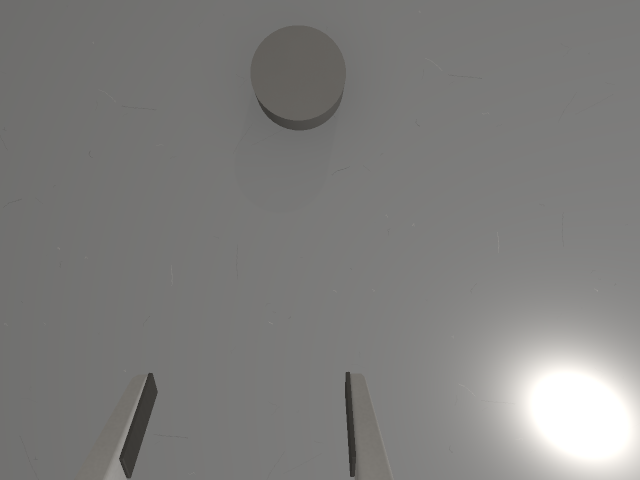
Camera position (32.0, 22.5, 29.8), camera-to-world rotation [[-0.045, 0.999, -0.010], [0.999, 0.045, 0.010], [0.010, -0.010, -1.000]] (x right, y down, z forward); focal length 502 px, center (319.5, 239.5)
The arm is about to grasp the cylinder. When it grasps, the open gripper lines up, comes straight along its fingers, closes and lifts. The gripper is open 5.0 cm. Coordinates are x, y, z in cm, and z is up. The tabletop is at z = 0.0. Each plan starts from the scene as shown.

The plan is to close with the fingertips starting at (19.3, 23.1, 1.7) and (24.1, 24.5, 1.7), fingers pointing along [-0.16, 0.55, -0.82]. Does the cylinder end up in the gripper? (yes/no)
no

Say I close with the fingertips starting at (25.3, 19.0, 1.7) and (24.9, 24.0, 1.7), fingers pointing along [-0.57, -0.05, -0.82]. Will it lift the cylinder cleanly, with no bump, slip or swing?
No.
